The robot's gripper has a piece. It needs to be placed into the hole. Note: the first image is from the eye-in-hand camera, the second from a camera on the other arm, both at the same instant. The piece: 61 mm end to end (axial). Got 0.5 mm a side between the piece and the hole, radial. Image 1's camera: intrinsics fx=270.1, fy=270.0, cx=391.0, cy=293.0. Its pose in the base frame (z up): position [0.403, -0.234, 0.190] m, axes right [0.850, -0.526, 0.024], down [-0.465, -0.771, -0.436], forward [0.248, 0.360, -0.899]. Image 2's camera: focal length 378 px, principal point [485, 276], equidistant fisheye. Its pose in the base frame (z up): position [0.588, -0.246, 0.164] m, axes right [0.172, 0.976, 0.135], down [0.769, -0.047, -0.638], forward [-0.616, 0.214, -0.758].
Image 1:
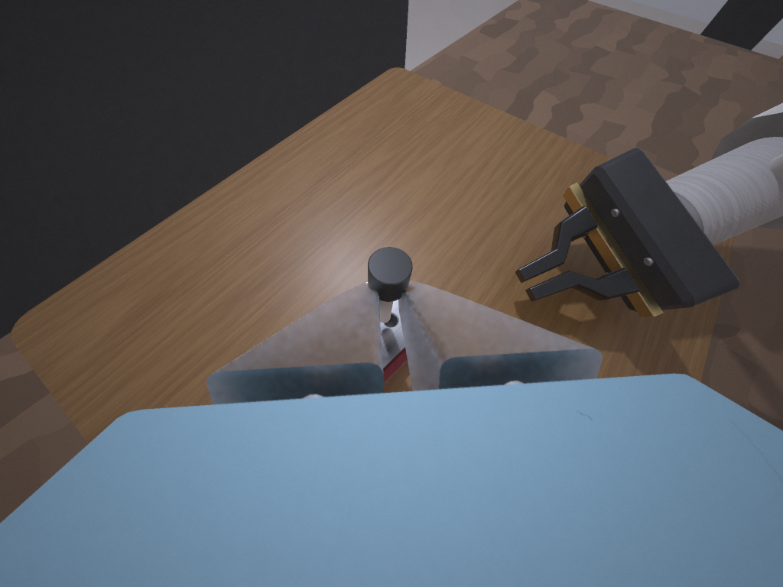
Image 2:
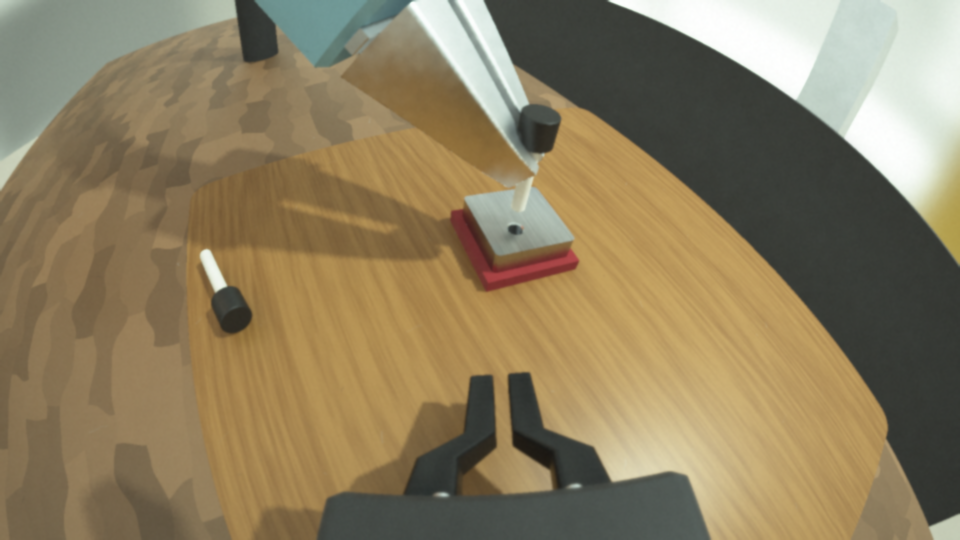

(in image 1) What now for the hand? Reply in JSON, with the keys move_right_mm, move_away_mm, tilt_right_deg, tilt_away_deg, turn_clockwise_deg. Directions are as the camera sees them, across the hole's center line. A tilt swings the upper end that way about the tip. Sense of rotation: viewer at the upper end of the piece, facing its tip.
{"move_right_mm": 4.5, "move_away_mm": 2.5, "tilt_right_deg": -3, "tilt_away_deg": -1, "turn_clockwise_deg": 0}
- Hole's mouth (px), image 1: [390, 319]
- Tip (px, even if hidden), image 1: [383, 317]
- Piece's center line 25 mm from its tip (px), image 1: [386, 300]
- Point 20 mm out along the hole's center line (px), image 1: [391, 308]
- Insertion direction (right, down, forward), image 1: [-0.02, 0.44, 0.90]
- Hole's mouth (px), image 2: [515, 228]
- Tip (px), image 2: [517, 208]
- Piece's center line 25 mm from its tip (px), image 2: [526, 173]
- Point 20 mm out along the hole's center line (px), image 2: [522, 201]
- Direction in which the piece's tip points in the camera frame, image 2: [-0.13, 0.60, 0.79]
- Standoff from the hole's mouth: 10.7 mm
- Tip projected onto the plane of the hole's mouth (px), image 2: [513, 222]
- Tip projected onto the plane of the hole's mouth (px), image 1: [383, 323]
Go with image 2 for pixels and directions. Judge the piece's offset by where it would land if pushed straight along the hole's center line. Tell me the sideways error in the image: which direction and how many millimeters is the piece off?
Left, 1.7 mm
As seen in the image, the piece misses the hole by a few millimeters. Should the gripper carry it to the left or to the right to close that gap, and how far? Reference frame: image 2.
To the right, 1.7 mm
